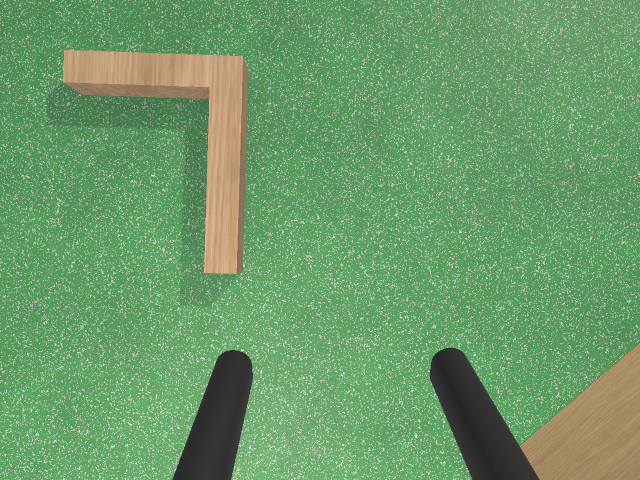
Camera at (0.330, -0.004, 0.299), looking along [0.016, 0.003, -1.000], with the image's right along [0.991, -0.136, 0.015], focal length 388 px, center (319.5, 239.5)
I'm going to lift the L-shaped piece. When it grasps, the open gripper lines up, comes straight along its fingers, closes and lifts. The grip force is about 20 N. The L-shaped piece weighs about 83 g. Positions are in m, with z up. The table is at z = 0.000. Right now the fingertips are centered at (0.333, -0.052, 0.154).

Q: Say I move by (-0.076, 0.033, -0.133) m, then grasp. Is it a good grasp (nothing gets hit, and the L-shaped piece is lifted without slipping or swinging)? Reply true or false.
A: false

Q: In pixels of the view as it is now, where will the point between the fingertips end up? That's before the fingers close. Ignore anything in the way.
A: (216, 276)
